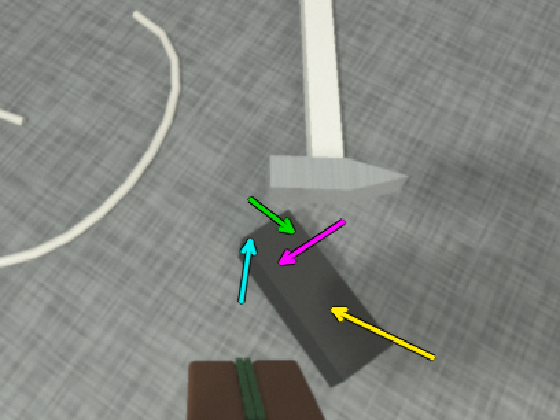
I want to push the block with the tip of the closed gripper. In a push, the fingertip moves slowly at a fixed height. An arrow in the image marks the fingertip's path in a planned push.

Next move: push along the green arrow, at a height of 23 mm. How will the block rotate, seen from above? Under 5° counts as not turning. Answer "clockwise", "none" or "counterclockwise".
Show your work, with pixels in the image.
The push goes from (250, 199) to (292, 231).
In the image, it goes mostly right.
The center of mass is at (309, 297). Projected to the push's height, it's at (311, 293).
The push's line passes above the center of mass.
Pushing right, above the center of mass, turns it clockwise.
Answer: clockwise
